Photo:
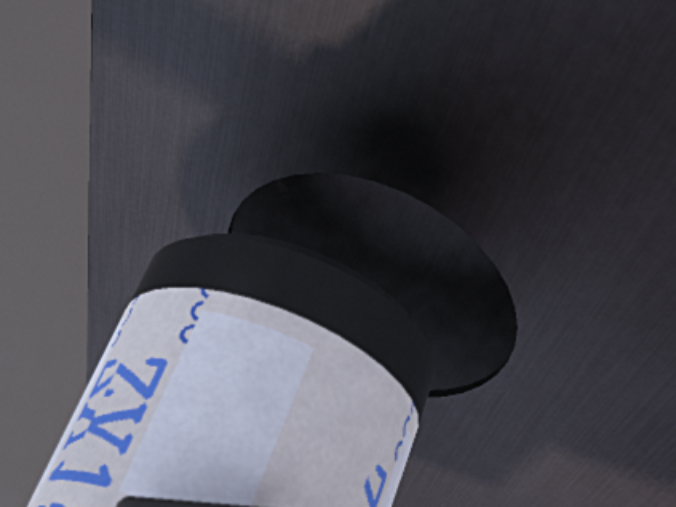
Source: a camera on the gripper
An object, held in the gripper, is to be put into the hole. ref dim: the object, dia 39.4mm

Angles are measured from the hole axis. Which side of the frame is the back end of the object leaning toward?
Right
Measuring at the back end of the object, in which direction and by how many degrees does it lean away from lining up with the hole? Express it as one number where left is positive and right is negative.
-7°
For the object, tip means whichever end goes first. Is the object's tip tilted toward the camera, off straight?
Yes.
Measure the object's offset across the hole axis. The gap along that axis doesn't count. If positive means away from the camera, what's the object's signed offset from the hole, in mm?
-6.2 mm
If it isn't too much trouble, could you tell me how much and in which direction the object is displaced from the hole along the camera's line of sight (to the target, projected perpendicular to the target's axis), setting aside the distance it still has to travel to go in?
6.2 mm toward the camera
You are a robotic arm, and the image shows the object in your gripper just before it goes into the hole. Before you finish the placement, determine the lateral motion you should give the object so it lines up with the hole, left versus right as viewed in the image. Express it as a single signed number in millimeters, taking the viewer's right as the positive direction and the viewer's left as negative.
+6.9 mm
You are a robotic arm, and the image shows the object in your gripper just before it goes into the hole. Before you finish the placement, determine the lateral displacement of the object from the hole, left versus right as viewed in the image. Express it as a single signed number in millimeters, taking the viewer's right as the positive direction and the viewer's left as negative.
-6.9 mm
